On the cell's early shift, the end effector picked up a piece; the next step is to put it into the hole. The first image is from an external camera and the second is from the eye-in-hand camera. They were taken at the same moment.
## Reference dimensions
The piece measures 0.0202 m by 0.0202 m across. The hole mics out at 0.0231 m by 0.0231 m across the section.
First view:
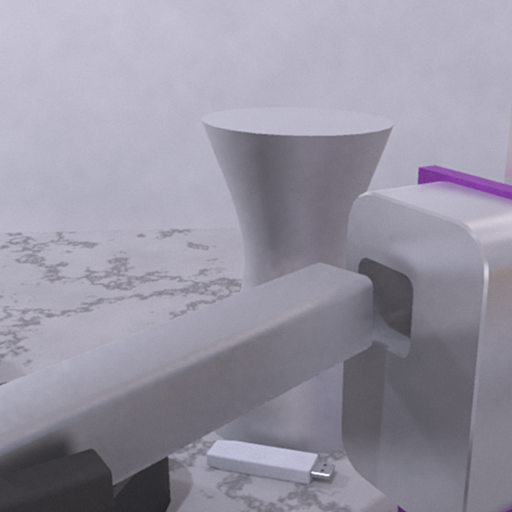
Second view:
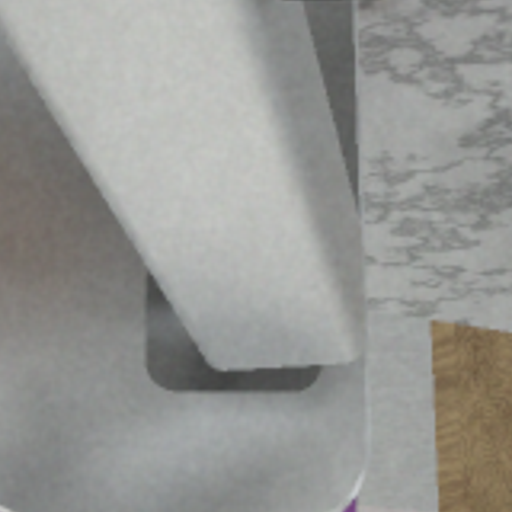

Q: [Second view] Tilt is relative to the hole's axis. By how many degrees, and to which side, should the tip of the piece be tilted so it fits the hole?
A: 14° to the left
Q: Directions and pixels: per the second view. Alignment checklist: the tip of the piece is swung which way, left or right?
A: right
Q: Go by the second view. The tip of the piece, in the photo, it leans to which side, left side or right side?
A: right
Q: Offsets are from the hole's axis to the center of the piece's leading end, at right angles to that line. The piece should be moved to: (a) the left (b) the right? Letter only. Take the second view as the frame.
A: a
